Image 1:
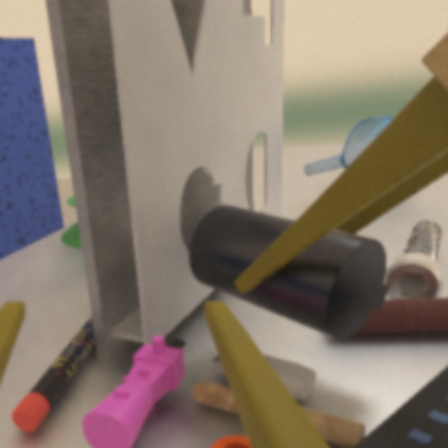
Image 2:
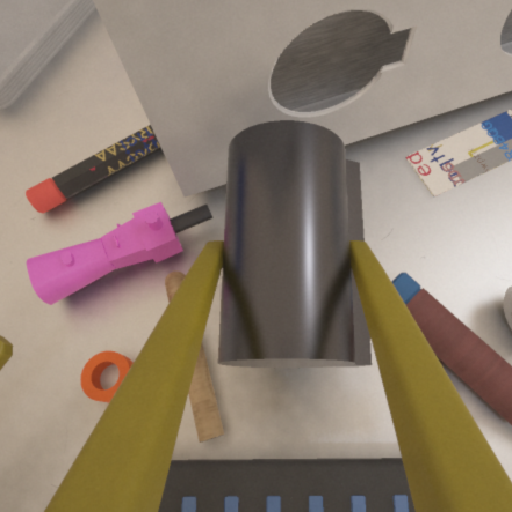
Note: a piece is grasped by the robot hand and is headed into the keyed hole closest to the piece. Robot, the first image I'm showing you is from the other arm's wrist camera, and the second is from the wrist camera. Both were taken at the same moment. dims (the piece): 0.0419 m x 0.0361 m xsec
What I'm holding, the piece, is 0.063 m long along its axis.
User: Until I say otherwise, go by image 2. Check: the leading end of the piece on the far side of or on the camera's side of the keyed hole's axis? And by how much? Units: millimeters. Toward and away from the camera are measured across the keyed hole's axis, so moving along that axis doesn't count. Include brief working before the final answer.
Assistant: Image 2: tip at (286, 153), keyed hole at (332, 69)
Image 1: tip at (218, 245), keyed hole at (199, 211)
Let g be the gap along the axis, d the offset away from image 2's camera, and s the offset to the right in image 2
s ≈ -24.1 mm
In image 2 it looks 14.0 mm out along the axis: 0.79 g + 0.61 d + 0.06 s = 14.0
In image 1 it looks 14.4 mm across the axis (down is positive): 0.83 d - 0.56 s = 14.4
Solving: g = 18.7 mm, d = 1.1 mm
Answer: Far side, 1.1 mm

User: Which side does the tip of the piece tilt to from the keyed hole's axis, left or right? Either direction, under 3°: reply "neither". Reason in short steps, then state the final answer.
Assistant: Tip at (286, 153)
50 mm back along its center line: (286, 313)
If it were straight, that would be at (351, 299)
The difference has a component of 64.4 px left
At about 3.63 px/mm, that's 64.4 / 3.63 = 17.7 mm
Its back end leans asin(17.7 / 50) = 21° that way, so its tip points right
Answer: Right

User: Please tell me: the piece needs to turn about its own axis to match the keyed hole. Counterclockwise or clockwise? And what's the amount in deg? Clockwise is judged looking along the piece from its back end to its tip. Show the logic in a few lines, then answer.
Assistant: Across its tip, its midline runs from (221, 137) to (344, 166)
Matched to the keyed hole, that would run from (219, 153) to (354, 153)
So it's rolled about 25° clockwise
Answer: Counterclockwise, 25°

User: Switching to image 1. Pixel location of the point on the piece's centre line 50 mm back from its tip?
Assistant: (322, 279)

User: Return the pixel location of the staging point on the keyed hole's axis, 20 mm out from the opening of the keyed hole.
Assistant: (240, 213)

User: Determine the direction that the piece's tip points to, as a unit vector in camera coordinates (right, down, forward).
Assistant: [-0.59, -0.31, 0.74]

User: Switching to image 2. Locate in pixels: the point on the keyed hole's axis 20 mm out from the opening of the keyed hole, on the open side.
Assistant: (358, 117)

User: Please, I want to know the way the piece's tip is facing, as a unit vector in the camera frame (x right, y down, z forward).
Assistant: [0.00, -0.94, 0.33]

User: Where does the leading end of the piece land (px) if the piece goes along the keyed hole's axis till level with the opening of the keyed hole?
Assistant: (266, 108)

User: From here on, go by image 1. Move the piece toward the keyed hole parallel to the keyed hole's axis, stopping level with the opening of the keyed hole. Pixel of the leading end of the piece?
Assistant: (180, 243)

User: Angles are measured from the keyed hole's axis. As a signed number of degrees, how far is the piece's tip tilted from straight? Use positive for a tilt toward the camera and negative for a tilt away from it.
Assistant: -19°
